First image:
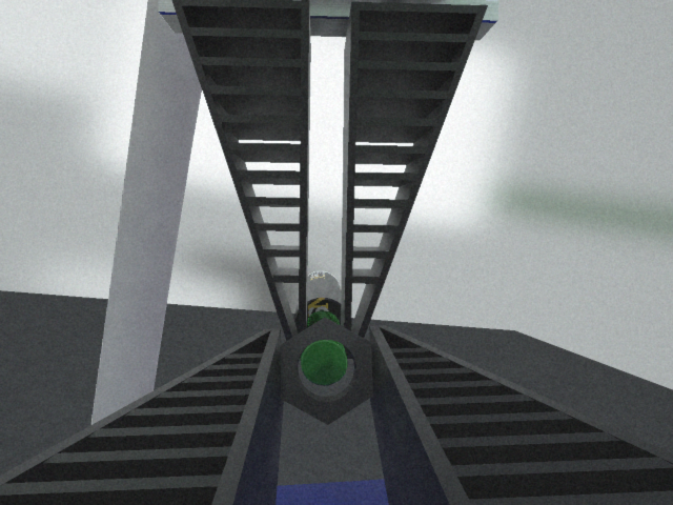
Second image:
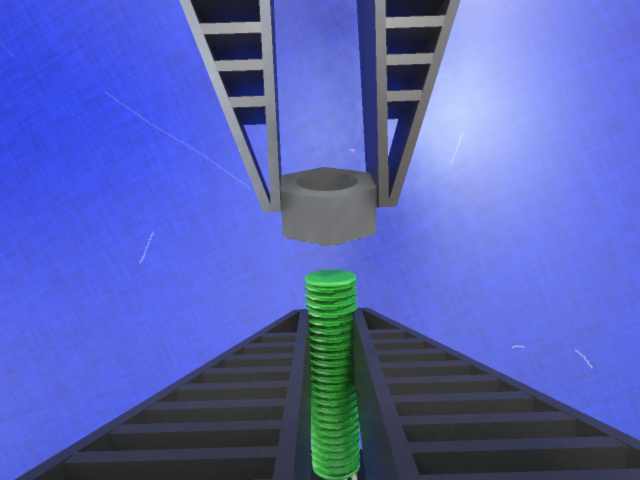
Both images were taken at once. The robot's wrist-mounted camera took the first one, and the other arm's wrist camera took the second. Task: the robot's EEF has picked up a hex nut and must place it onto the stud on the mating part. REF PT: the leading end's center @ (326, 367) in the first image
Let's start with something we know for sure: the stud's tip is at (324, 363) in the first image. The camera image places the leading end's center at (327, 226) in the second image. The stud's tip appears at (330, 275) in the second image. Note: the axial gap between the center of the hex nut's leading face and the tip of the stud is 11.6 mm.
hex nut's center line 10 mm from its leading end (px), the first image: (326, 370)
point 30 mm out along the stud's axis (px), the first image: (325, 401)
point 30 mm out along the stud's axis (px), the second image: (326, 139)
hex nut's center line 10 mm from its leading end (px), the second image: (327, 182)
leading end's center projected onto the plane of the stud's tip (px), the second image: (329, 278)
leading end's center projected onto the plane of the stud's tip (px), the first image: (325, 355)
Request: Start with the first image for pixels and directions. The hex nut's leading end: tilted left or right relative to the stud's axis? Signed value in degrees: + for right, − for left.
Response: 1
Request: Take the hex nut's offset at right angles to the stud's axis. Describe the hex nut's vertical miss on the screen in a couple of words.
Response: Too far up
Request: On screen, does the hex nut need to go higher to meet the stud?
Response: No
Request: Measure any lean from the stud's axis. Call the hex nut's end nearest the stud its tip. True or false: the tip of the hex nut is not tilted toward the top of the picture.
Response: True
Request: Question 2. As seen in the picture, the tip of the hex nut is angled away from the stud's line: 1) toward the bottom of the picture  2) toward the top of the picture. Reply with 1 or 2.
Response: 1
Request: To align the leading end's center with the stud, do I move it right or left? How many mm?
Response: 0.3 mm left
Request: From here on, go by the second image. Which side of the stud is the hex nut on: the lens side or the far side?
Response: the lens side
